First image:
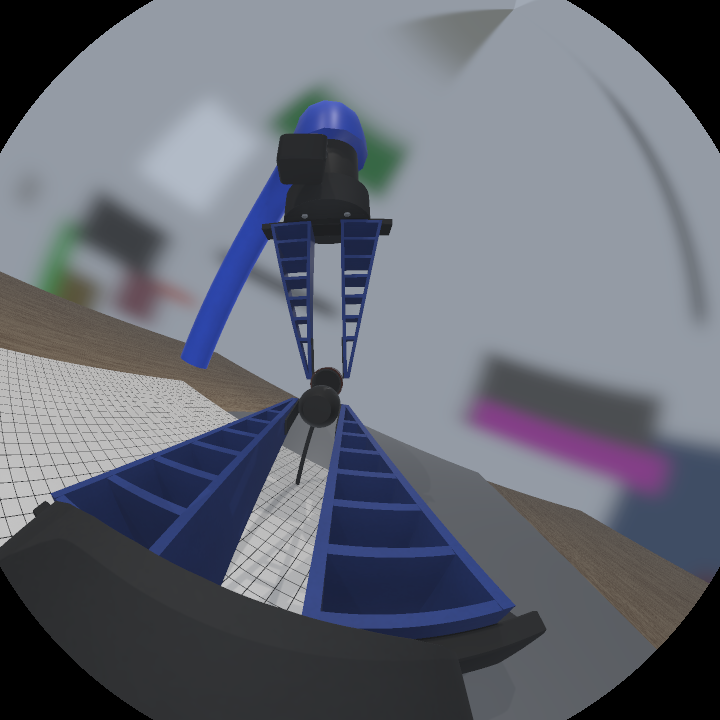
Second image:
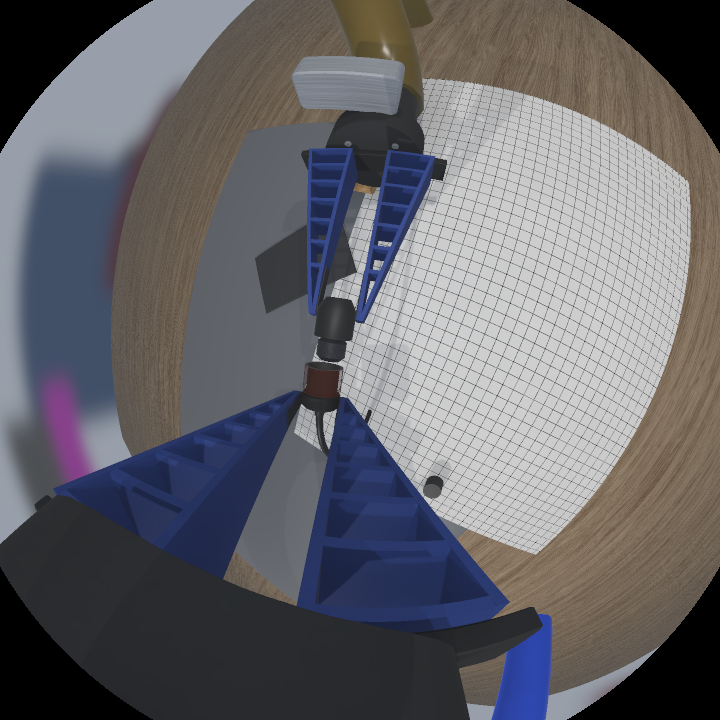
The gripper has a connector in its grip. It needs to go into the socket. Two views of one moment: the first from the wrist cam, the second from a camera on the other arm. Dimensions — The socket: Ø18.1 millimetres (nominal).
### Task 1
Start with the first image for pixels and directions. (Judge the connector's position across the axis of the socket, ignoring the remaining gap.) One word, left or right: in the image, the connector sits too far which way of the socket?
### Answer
left

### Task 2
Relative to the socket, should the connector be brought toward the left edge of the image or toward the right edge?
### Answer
It should be brought toward the right edge.

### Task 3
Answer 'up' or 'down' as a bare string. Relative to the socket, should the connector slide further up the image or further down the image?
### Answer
up

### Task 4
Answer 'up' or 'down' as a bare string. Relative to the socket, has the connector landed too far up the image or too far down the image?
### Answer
down

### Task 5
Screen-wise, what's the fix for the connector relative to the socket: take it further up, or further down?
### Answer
Take it further up on the screen.
